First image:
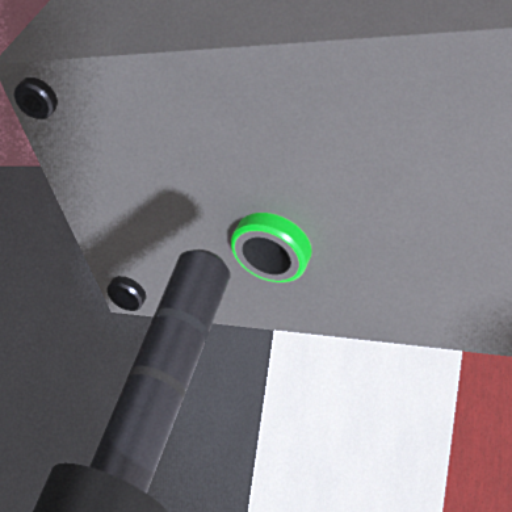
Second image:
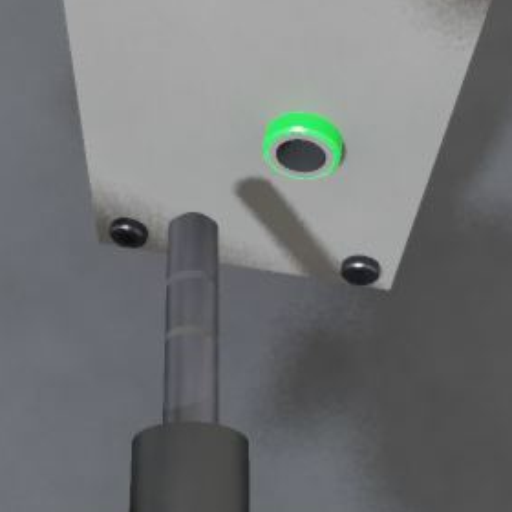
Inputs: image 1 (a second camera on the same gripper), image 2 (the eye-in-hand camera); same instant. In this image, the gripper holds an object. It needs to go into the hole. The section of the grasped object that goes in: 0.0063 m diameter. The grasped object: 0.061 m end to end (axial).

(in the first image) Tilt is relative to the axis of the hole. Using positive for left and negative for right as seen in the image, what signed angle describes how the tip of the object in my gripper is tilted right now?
5.6°
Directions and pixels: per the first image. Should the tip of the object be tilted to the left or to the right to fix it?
The tip should be tilted to the right.
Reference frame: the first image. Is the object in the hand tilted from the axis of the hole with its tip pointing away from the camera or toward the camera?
Toward
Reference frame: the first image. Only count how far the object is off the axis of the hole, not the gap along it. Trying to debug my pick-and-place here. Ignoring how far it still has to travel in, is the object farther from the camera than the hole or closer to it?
Closer
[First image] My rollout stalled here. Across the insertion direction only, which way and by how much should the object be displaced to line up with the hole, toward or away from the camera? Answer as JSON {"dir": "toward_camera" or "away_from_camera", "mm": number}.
{"dir": "away_from_camera", "mm": 10}
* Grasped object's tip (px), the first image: [207, 260]
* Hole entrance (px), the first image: [266, 255]
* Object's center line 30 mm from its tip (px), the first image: [110, 497]
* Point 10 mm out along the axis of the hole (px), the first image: [239, 310]
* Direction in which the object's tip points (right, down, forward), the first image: [0.41, -0.74, 0.53]
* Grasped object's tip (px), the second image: [193, 222]
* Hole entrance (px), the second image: [300, 156]
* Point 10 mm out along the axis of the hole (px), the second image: [290, 218]
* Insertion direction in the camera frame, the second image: [0.18, -0.89, 0.43]
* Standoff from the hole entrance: 14 mm
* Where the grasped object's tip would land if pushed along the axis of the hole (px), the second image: [212, 137]
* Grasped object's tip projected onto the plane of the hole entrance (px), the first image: [248, 186]
